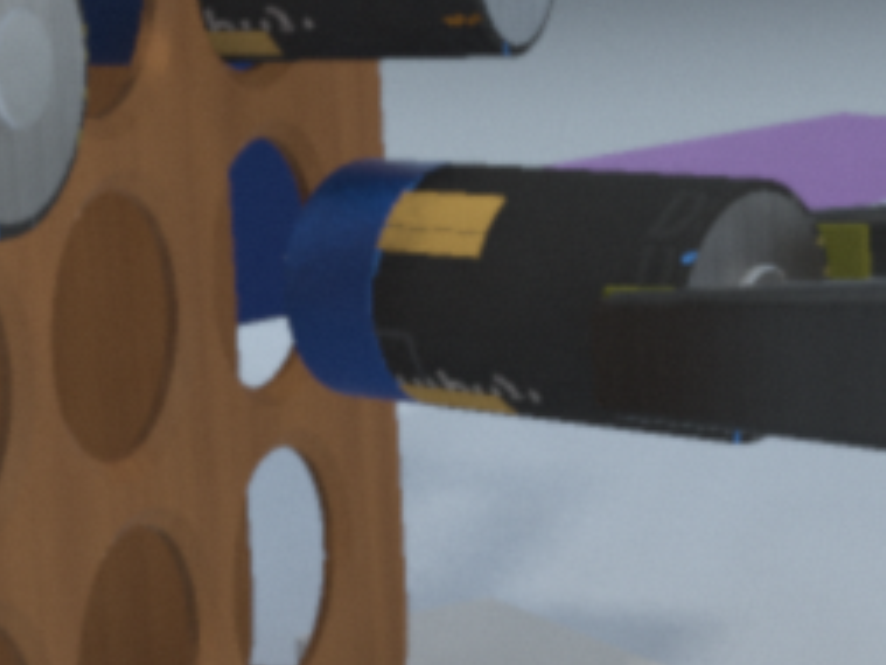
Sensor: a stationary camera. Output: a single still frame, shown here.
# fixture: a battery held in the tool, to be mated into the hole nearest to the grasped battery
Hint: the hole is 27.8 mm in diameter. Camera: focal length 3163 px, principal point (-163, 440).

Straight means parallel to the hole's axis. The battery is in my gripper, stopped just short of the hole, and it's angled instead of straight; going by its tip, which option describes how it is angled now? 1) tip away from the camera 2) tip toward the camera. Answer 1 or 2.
1
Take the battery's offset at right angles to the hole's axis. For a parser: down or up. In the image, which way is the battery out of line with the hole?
down
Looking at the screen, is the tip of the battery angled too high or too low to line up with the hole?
Too high
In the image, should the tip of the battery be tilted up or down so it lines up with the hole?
down
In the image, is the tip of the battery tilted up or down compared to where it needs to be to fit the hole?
up
